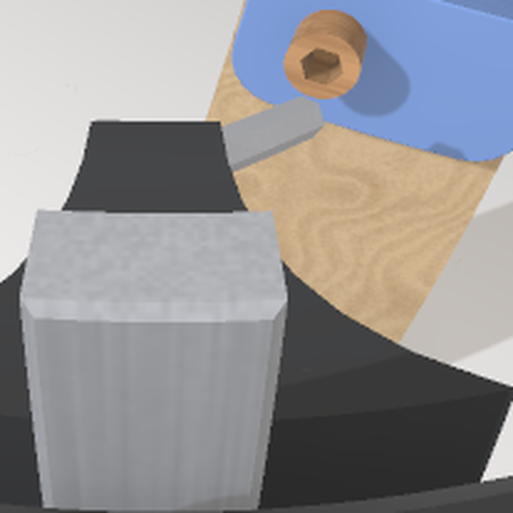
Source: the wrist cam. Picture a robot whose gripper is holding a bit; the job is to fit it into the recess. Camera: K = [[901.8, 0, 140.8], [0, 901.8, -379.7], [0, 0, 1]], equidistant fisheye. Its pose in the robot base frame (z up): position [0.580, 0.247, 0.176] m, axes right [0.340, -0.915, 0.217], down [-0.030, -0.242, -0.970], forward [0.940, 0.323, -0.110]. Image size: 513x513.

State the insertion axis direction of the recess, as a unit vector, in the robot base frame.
[1.00, 0.00, 0.00]
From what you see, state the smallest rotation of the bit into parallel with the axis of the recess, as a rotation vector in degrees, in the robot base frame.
[0, 1, 32]
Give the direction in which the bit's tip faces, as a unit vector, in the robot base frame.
[0.85, -0.53, 0.01]
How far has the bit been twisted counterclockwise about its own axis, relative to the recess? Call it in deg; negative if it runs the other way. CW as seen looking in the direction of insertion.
+13
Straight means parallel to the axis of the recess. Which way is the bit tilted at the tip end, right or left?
Right
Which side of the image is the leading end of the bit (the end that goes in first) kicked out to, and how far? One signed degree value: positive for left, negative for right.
-32°
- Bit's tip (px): [309, 116]
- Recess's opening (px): [321, 66]
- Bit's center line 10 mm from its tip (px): [259, 136]
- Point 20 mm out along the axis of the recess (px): [297, 136]
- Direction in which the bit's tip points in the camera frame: [0.77, 0.09, 0.63]
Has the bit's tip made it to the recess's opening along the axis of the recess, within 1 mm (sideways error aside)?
No
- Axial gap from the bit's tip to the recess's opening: 14.5 mm
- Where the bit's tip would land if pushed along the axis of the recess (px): [325, 67]
